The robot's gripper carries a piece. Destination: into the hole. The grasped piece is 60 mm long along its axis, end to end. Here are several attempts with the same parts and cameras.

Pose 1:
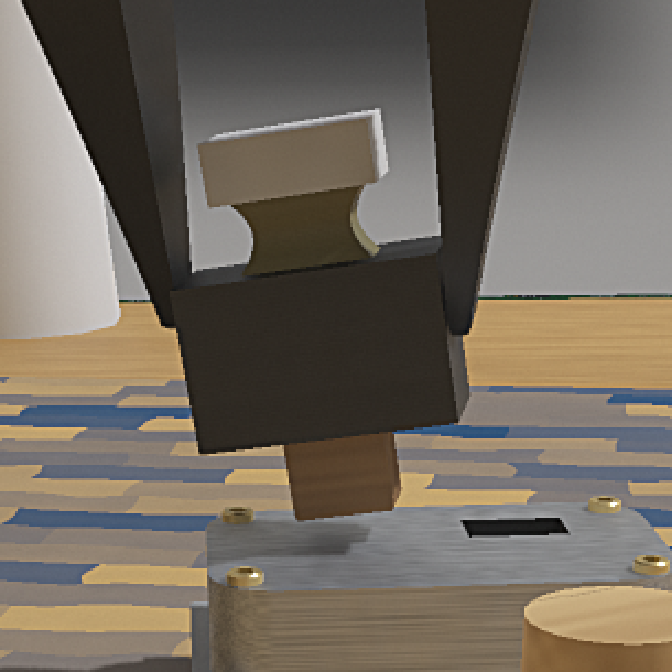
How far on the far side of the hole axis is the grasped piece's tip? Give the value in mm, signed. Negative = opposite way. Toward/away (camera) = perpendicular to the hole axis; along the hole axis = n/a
-4

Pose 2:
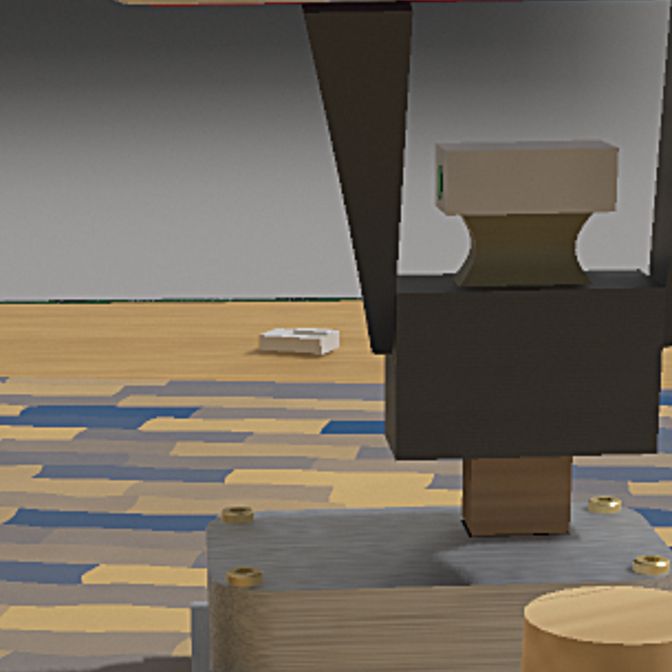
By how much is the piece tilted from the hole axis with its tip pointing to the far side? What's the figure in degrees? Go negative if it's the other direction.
0
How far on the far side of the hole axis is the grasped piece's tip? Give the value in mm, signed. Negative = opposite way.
0
